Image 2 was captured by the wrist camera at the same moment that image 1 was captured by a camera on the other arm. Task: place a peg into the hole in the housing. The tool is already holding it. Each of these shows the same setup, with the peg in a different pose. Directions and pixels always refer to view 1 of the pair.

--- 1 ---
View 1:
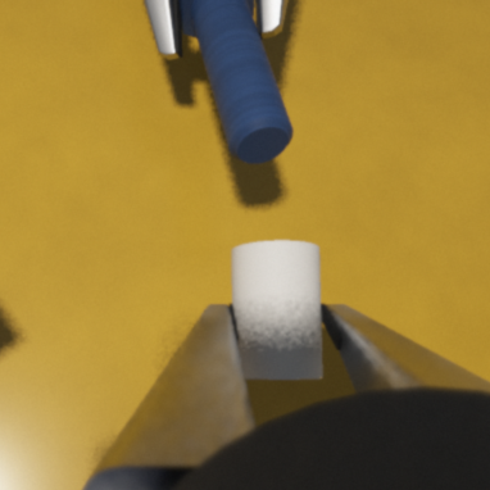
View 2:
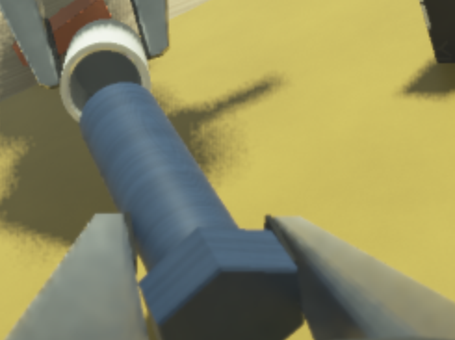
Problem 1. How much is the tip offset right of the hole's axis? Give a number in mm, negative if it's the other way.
-3
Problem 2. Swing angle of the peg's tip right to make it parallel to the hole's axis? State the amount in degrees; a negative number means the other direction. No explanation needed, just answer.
-14
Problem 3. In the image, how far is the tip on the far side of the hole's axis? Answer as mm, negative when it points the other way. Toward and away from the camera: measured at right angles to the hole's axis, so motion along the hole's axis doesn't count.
-1
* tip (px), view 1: (262, 146)

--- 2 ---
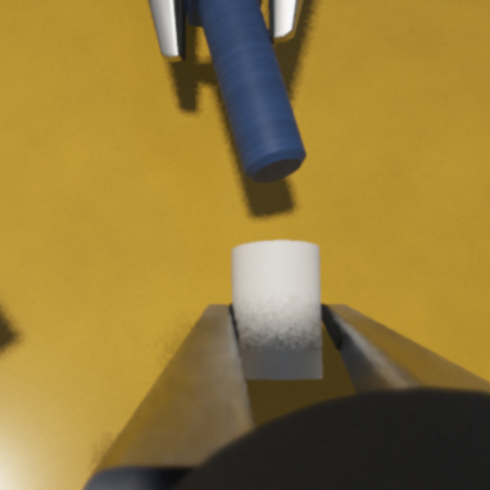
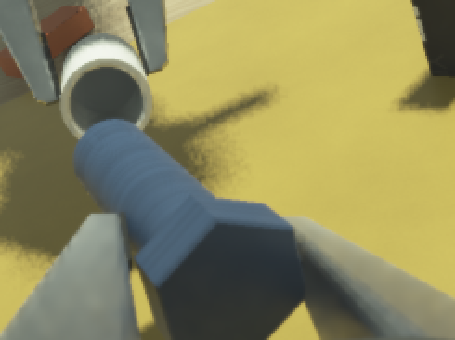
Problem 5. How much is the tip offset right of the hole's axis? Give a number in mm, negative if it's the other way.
1
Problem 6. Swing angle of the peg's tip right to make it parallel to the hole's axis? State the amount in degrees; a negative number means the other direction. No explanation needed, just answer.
-15
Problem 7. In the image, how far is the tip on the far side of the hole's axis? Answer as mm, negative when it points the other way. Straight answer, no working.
6
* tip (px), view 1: (277, 171)

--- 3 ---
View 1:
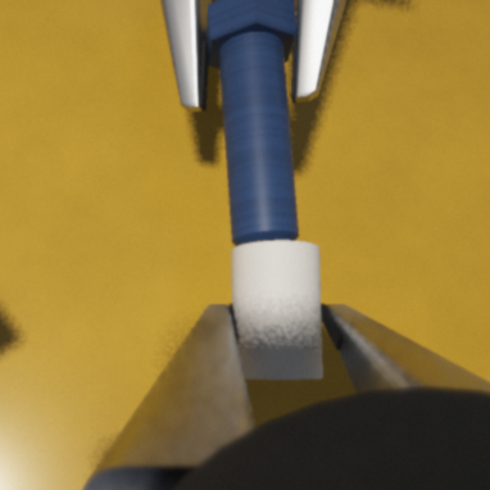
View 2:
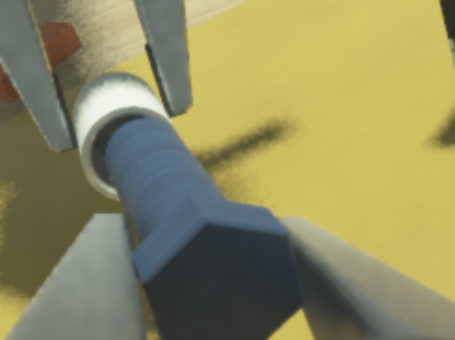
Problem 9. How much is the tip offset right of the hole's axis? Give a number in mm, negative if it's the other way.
-3
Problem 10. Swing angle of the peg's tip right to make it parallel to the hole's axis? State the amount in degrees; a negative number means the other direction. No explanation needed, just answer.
-3
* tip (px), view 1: (265, 245)
